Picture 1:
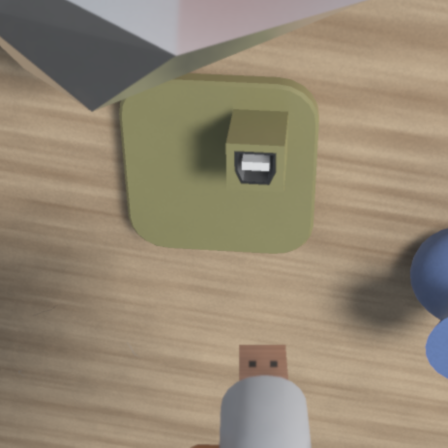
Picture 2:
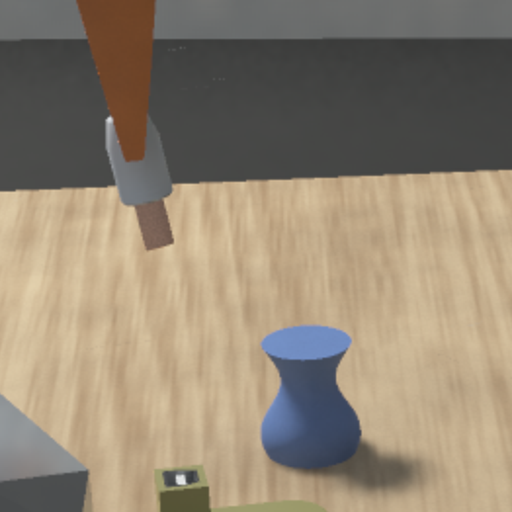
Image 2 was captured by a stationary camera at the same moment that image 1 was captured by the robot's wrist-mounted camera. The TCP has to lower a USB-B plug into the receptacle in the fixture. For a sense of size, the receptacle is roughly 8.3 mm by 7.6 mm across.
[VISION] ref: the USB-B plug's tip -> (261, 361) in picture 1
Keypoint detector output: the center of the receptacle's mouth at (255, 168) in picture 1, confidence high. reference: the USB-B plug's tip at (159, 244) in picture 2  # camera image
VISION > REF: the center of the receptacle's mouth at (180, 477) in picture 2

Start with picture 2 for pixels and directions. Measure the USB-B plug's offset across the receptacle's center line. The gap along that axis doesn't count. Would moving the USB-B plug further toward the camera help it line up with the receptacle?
Yes

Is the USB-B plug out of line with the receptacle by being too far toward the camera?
No

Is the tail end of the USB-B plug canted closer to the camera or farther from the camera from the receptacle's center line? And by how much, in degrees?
Farther, 4.9°

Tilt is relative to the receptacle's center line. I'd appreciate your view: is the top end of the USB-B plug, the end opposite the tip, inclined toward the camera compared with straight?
No

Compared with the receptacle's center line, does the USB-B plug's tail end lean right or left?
Left
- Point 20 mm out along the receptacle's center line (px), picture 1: (247, 218)
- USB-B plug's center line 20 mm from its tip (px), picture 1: (265, 441)
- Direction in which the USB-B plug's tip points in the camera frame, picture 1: [-0.02, -0.39, 0.92]
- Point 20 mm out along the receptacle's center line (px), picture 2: (175, 407)
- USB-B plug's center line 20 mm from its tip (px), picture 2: (139, 165)
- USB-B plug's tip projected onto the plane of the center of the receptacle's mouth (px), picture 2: (178, 467)
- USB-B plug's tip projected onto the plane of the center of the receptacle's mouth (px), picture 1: (281, 169)
